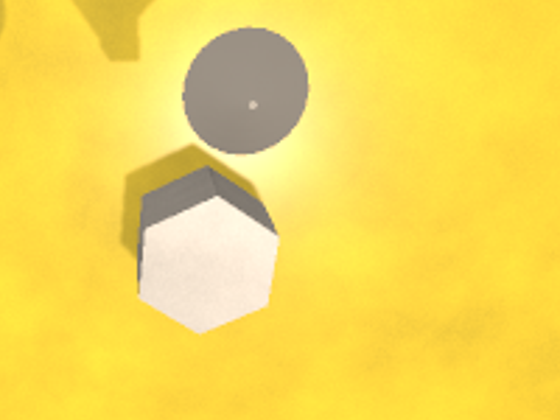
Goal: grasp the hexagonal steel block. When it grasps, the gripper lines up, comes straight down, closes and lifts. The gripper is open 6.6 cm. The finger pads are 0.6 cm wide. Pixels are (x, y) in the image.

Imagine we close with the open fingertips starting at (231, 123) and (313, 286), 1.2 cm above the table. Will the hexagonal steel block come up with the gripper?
No.
